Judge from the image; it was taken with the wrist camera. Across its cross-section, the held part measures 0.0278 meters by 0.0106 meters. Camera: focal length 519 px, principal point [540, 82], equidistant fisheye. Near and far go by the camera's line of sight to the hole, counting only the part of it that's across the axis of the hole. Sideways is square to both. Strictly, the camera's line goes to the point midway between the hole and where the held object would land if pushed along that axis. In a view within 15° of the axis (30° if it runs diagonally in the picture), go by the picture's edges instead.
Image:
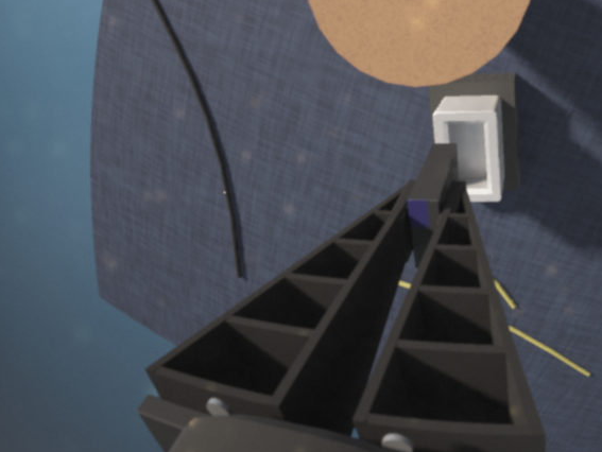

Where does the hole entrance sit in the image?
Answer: [467, 158]
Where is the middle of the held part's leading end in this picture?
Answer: [446, 172]
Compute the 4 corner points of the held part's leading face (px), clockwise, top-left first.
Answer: [432, 143], [456, 143], [460, 200], [437, 200]
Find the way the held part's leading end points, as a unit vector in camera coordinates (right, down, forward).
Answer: [-0.04, -0.23, 0.97]
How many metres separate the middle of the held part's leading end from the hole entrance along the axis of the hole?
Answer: 0.0300 m
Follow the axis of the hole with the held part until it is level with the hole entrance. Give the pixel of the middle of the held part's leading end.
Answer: [456, 148]
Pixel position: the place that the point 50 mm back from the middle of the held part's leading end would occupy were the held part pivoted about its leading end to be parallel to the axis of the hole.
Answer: [424, 227]
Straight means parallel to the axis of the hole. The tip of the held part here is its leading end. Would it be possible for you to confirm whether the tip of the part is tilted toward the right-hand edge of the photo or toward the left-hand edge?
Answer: It is tilted toward the left-hand edge.
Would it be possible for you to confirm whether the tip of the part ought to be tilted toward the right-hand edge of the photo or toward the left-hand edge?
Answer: It ought to be tilted toward the right-hand edge.
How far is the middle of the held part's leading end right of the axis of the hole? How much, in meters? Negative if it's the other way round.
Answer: -0.0069
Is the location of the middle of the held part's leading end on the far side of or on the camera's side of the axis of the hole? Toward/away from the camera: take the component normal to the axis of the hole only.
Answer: Camera's side
